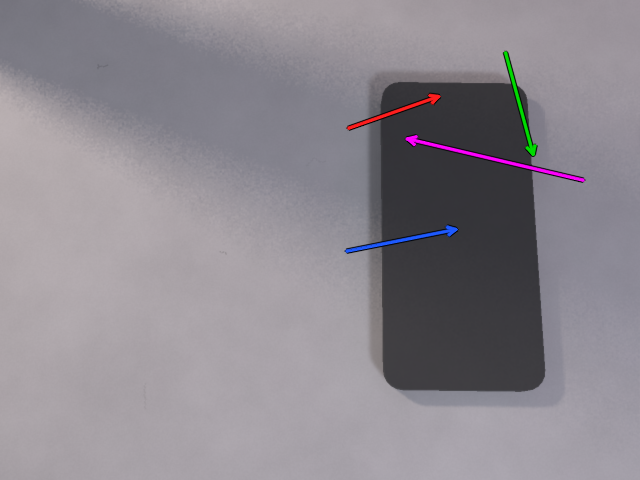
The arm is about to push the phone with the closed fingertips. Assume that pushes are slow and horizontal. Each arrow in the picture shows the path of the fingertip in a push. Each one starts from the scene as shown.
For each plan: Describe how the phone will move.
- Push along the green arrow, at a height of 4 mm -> It slides, and turns clockwise by about 15° (seen from above).
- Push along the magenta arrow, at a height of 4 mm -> It slides, and turns counterclockwise by about 45° (seen from above).
